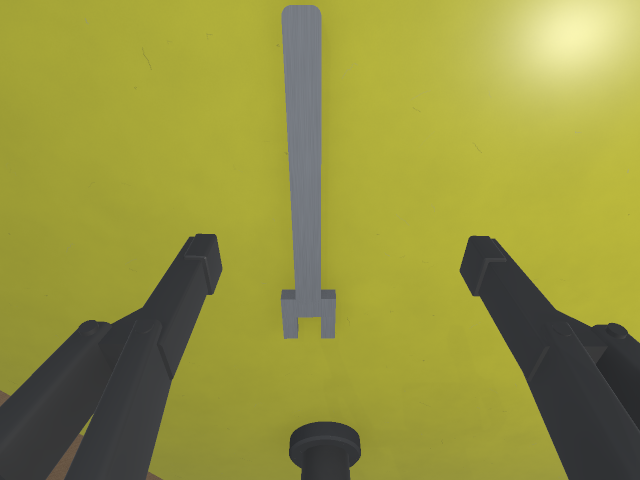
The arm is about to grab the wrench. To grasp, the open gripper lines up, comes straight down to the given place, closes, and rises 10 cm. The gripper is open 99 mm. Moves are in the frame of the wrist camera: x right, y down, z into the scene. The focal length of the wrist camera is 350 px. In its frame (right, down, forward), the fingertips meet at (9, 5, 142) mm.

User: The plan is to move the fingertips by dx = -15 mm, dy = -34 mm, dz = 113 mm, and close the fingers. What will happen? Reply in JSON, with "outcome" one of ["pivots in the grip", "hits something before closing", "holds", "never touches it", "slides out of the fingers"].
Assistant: {"outcome": "holds"}

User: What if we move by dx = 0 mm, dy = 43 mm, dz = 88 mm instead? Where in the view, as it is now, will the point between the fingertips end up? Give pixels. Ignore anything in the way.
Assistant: (333, 313)

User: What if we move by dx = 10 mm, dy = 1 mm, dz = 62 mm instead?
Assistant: (352, 251)
